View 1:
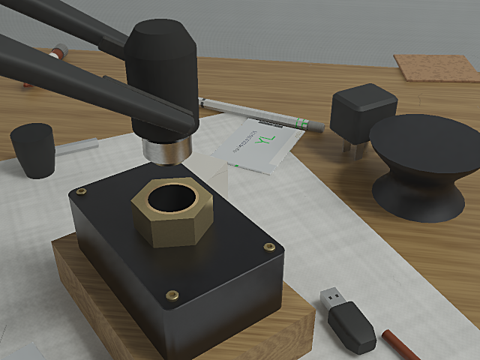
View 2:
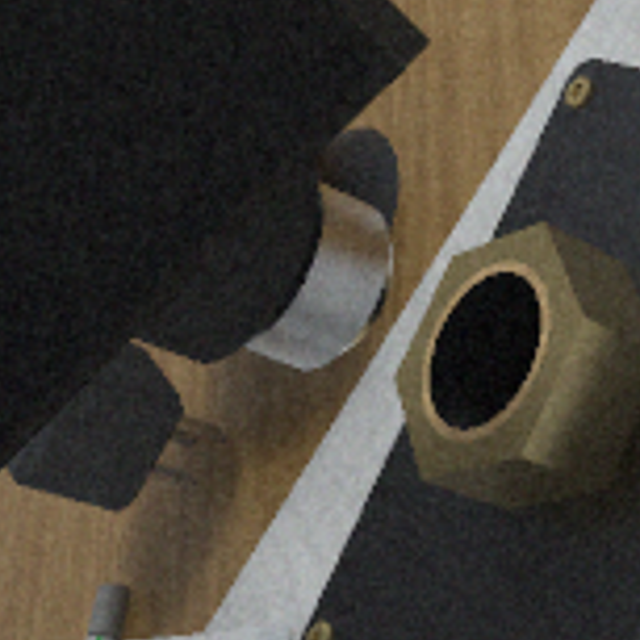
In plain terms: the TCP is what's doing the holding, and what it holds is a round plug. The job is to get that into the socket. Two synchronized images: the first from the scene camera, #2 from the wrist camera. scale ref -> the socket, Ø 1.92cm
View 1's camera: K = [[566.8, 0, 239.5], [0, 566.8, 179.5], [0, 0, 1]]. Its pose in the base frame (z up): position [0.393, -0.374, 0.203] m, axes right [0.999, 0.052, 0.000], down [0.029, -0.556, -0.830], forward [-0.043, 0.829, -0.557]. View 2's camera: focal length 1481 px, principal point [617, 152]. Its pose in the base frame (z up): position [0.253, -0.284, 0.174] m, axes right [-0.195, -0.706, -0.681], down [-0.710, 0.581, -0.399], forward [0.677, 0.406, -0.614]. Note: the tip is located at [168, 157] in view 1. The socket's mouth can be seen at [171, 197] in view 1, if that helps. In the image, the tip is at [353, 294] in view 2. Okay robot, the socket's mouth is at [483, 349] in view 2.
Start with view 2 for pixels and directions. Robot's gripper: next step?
It's lined up and straight, so push it straight in.
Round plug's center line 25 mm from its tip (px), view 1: [163, 97]
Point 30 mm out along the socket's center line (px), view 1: [166, 132]
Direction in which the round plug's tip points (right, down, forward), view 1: [-0.01, 0.83, 0.56]
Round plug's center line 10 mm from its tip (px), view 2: [277, 261]
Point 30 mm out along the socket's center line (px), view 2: [269, 257]
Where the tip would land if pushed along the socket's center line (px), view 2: [483, 350]
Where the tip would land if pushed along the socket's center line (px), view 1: [171, 197]
